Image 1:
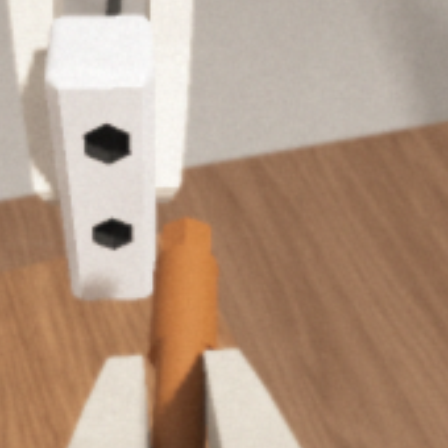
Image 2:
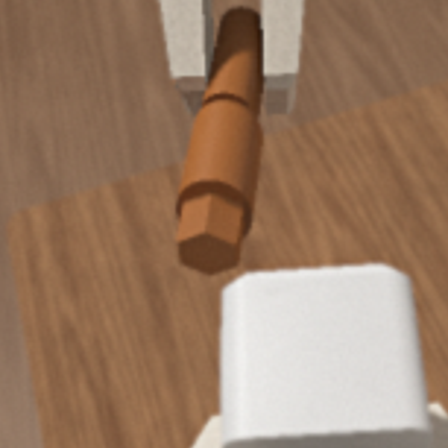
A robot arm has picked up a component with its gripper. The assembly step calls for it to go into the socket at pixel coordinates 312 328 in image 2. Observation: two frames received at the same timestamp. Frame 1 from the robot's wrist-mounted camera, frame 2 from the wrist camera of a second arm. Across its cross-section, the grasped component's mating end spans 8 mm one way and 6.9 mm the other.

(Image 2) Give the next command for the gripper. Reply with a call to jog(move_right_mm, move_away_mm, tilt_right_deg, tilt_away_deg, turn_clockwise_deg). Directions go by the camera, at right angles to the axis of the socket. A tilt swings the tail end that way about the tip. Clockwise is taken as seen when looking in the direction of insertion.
jog(10.9, -6.8, -6, -6, 4)
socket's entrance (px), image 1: (107, 144)
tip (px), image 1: (187, 232)
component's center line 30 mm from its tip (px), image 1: (180, 424)
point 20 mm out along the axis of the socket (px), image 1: (107, 238)
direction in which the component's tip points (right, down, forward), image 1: [0.05, -0.82, 0.57]
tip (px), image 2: (207, 254)
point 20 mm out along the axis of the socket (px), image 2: (303, 172)
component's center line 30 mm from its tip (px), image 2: (236, 91)
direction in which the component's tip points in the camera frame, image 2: [-0.07, 0.78, -0.62]
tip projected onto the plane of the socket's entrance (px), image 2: (205, 362)
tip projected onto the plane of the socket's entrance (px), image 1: (180, 171)
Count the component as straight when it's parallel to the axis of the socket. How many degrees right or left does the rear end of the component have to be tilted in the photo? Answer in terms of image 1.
5.8° right.
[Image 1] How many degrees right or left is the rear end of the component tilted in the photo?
5.8° left.
